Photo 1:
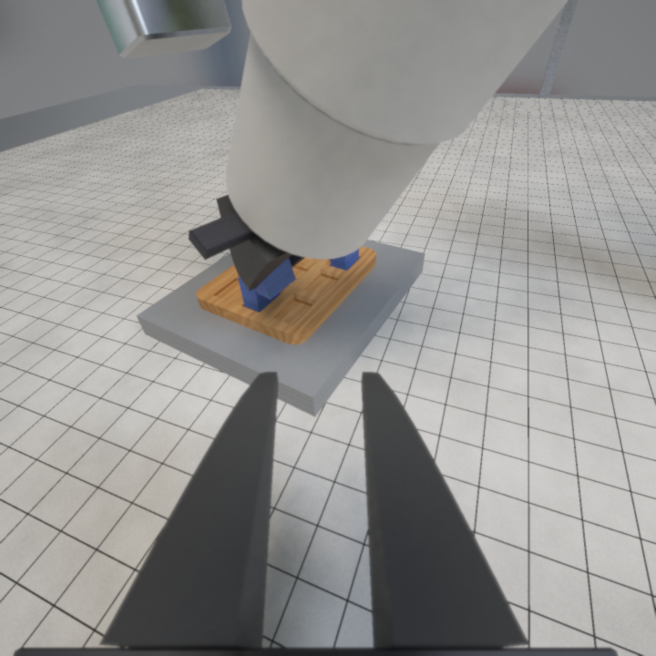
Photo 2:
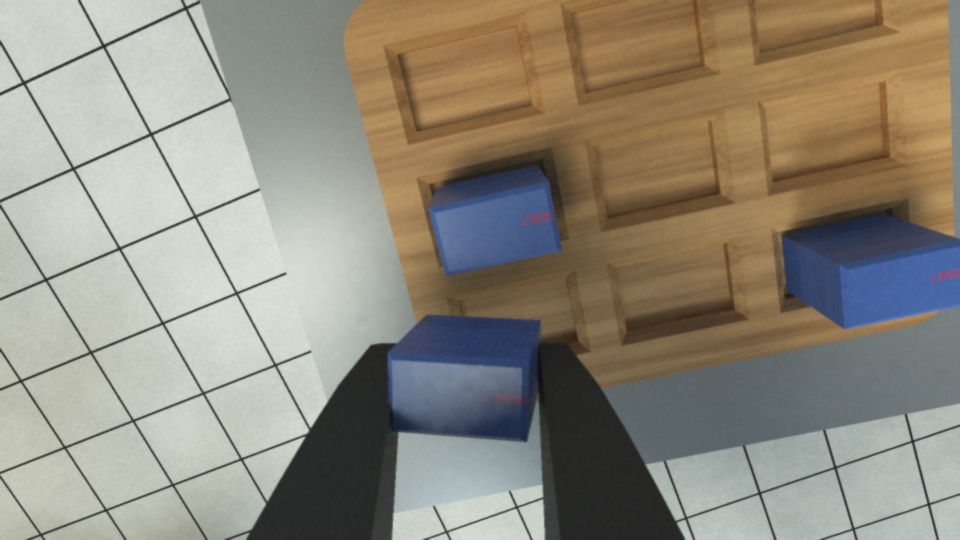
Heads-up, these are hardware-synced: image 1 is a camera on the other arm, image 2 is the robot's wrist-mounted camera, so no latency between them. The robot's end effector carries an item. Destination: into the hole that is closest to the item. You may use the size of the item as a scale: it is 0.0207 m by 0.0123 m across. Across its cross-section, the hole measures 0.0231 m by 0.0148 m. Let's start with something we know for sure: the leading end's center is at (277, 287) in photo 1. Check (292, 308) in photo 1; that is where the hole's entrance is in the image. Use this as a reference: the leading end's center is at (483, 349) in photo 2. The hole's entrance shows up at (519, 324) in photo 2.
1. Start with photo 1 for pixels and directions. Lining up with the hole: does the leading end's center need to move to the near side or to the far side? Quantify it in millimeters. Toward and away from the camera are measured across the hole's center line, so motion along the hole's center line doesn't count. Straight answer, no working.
far side, 3 mm

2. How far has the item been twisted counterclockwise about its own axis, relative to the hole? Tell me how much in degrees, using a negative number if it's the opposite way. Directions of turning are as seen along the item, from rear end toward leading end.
-13

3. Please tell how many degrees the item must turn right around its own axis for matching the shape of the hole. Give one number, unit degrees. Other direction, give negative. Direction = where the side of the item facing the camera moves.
+13

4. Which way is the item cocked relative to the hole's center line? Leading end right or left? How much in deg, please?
right, 11°
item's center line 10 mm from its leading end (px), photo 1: (271, 273)
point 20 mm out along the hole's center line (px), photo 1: (289, 281)
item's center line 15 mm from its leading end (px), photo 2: (468, 376)
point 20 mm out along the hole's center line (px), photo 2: (525, 364)
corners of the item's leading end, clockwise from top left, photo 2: (432, 318), (536, 323), (535, 380), (432, 373)
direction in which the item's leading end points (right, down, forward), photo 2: [0.17, -0.18, 0.97]
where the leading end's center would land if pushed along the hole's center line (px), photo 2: (482, 313)
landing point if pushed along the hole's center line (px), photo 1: (281, 312)
